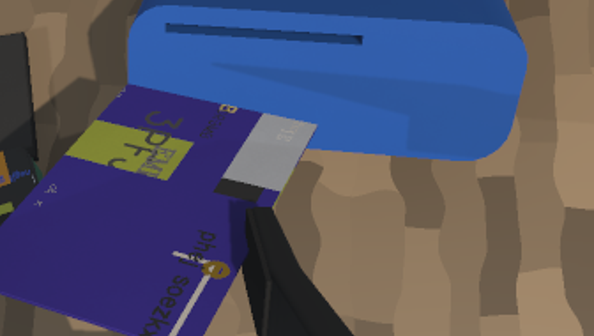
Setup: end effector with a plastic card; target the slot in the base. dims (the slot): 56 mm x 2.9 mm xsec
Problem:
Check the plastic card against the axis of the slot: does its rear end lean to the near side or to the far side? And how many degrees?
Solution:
6° to the far side
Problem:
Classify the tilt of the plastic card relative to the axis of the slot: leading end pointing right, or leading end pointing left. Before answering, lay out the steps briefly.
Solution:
Leading end at (219, 104)
50 mm back along its center line: (141, 212)
If it were straight, that would be at (198, 206)
The difference has a component of 56.5 px left
At about 4.42 px/mm, that's 56.5 / 4.42 = 12.8 mm
Its rear end leans asin(12.8 / 50) = 15° that way, so its leading end points right
Answer: Right
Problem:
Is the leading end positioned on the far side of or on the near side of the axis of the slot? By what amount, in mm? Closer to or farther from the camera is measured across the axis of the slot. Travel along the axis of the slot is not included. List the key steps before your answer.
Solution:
Leading end at (219, 104), slot at (262, 34)
Gap along the axis ≈ 27.4 mm
Pushed straight in, it lands at (227, 61)
Its miss has a component of 32.6 px to the far side
Scale that way ≈ 3.21 px/mm
Offset = 32.6 / 3.21 = 10.2 mm
Answer: 10.2 mm to the far side
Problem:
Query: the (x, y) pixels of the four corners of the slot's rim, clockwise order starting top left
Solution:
(165, 23), (363, 35), (361, 45), (165, 32)
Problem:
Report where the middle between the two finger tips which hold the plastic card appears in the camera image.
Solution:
(111, 240)
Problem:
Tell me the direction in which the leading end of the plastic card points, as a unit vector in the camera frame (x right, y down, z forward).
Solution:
[0.42, -0.56, 0.71]
